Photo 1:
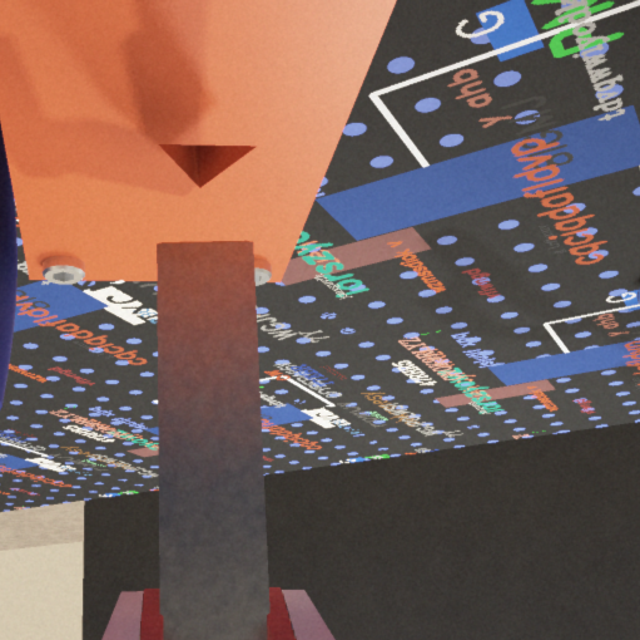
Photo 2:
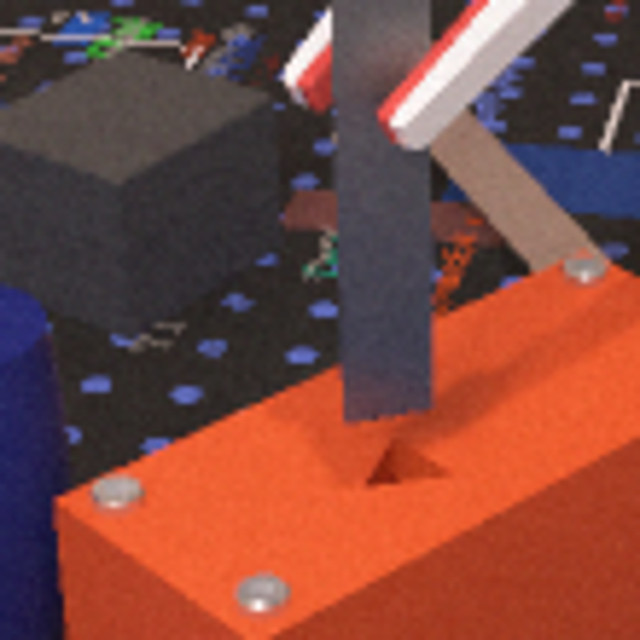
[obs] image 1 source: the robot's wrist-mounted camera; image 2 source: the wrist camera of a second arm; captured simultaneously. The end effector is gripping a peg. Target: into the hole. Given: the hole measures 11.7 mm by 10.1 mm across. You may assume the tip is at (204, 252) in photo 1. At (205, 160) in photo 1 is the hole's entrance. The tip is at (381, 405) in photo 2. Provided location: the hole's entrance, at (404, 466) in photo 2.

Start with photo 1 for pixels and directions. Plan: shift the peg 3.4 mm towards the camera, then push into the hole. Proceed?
No. Turn the peg 4 degrees clockwise, as seen from its rear end. Then make that move, and guide it straight in.
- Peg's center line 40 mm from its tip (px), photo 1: (213, 594)
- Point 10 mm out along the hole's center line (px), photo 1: (207, 235)
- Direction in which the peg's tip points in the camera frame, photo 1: [-0.01, -0.94, 0.33]
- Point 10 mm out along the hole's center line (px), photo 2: (403, 398)
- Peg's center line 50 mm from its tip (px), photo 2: (373, 30)
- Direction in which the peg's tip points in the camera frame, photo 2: [0.00, 0.89, 0.45]
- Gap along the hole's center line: 10.5 mm
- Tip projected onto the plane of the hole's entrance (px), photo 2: (383, 477)
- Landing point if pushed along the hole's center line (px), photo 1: (202, 174)
